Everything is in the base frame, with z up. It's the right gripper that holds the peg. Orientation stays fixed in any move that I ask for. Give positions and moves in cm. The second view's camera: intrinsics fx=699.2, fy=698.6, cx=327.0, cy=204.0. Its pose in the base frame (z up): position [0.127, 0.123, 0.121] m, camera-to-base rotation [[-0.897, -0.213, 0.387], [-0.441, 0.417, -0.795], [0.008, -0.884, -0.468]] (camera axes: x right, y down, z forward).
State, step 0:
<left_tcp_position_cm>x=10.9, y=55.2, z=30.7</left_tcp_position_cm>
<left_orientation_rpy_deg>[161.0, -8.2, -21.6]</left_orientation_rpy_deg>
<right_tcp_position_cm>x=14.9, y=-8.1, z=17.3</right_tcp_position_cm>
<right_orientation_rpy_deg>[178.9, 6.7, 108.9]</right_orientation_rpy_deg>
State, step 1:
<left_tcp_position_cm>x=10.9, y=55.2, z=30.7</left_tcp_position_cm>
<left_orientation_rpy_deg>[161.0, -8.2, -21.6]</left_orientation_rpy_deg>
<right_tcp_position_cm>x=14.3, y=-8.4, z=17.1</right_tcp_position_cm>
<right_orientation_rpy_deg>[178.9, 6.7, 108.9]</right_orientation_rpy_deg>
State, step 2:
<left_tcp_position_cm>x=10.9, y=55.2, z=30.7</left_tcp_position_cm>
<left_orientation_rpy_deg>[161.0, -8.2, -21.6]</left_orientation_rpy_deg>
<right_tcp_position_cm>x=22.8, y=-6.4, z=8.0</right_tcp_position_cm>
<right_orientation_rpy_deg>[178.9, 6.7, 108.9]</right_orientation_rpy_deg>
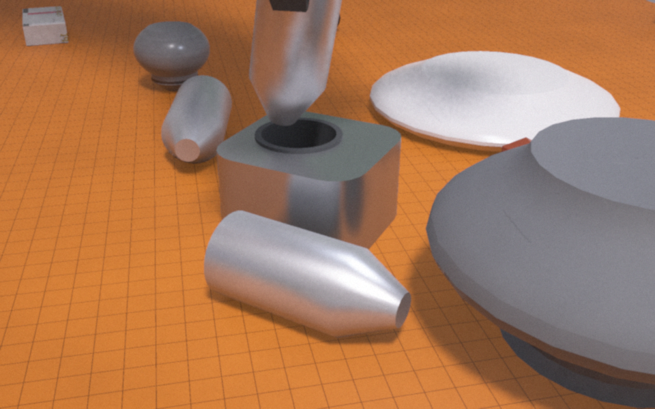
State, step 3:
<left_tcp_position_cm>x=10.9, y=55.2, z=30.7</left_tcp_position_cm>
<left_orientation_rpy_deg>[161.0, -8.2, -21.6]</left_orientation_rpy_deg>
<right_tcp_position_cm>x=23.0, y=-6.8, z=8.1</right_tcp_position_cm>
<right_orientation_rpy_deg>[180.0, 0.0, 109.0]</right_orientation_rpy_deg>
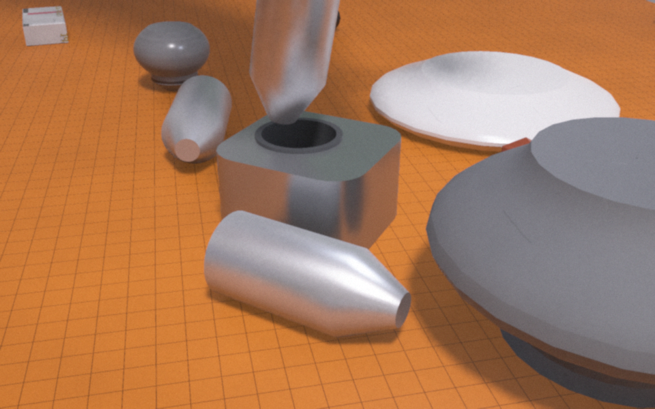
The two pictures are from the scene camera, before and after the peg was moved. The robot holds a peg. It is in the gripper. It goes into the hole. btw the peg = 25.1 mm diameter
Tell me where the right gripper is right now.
x=23.0, y=-6.8, z=8.1

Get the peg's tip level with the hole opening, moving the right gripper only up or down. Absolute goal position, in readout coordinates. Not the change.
x=23.0, y=-6.8, z=7.6
